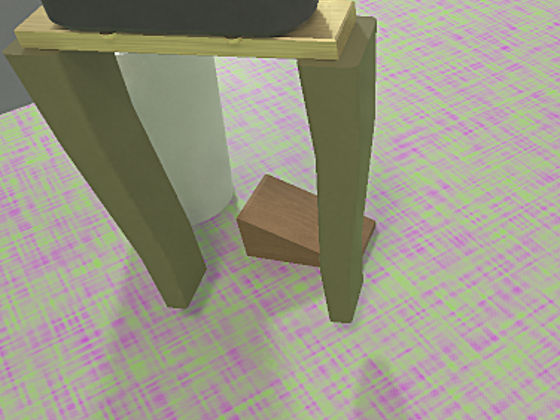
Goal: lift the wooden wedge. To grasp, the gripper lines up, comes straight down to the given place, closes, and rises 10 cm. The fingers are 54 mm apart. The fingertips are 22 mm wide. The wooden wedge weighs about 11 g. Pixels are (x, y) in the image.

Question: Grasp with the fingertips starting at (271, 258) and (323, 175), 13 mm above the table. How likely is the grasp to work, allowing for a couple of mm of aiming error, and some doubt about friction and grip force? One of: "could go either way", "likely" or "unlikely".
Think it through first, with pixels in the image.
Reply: Way in: clear.
The fingers overlap it by 6 mm from their tips.
Width at the pads: 29 mm
Once gripped, the pads press on it head-on.
Weight: about 11 g
Center of mass: (296, 225), 3 mm horizontally from the middle of where it's gripped
The pads can hold that.
Answer: likely
